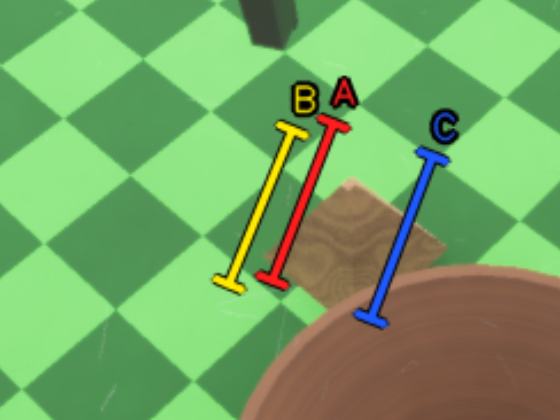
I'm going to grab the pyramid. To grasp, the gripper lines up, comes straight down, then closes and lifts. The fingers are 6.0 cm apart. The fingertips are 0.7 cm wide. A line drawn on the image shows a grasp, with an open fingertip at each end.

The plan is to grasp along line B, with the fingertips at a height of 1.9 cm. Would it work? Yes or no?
No
